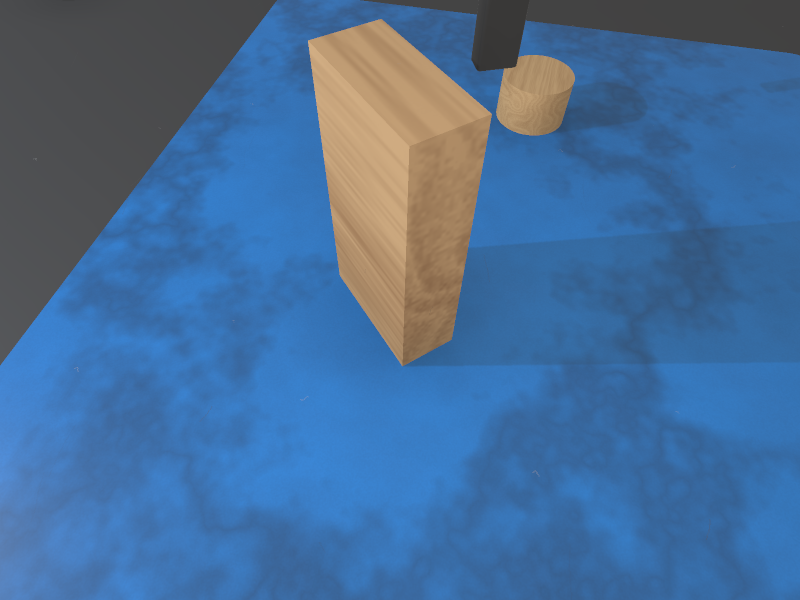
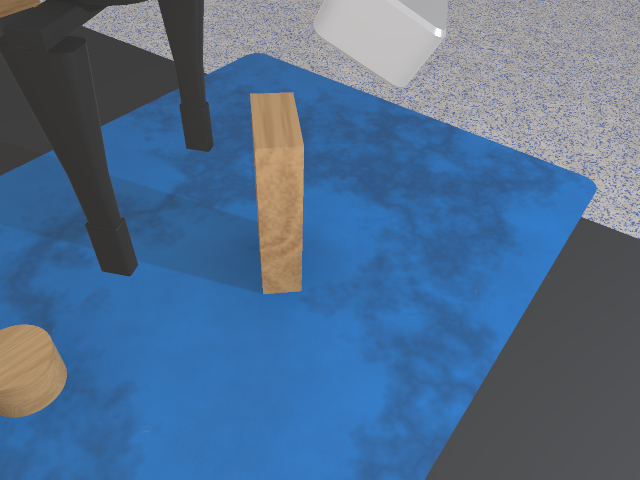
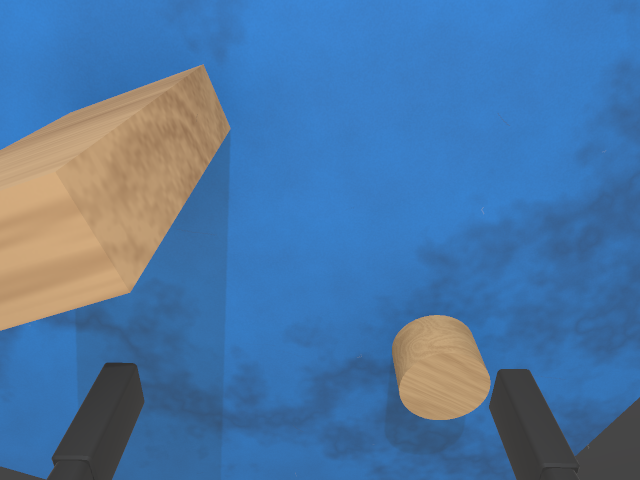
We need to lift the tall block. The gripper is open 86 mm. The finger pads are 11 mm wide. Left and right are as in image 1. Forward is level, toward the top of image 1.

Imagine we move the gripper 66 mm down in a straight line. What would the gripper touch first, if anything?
Nothing
